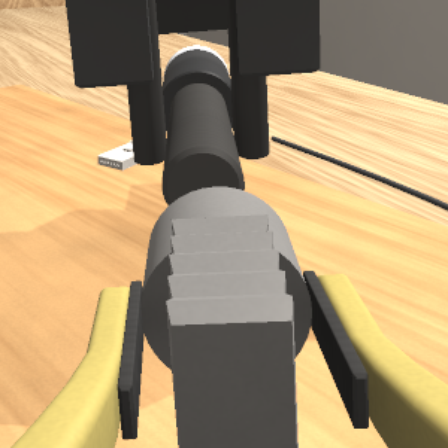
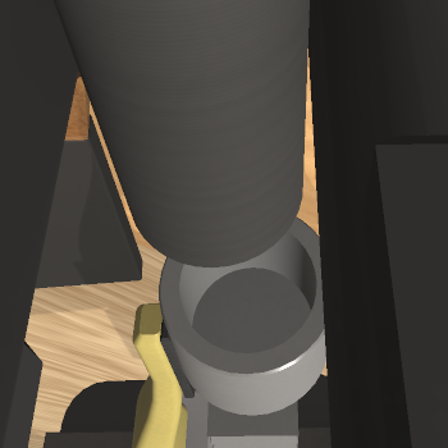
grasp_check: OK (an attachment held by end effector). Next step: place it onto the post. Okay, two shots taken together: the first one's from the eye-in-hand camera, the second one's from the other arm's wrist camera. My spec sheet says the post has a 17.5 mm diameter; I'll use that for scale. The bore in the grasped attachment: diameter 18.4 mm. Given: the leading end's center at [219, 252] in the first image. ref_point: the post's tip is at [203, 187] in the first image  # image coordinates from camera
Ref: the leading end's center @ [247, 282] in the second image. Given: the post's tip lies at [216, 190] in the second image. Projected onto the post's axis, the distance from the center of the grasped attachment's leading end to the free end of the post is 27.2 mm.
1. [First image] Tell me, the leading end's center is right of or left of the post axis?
Right

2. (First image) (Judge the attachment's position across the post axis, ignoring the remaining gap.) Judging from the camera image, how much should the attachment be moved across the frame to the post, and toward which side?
1.9 mm toward the left

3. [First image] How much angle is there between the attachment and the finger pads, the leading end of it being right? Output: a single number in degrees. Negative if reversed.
2.0

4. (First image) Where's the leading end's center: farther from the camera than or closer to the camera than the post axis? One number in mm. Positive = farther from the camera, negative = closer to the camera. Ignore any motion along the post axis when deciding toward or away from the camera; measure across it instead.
1.6

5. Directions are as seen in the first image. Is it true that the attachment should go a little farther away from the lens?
No
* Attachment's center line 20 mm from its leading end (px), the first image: [225, 318]
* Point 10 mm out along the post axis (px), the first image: [204, 205]
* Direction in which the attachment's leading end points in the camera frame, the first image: [0.07, -0.22, 0.97]
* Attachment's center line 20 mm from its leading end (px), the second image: [253, 333]
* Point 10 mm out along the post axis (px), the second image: [223, 235]
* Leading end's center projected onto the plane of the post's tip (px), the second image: [236, 177]
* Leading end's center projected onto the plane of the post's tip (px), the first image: [213, 193]
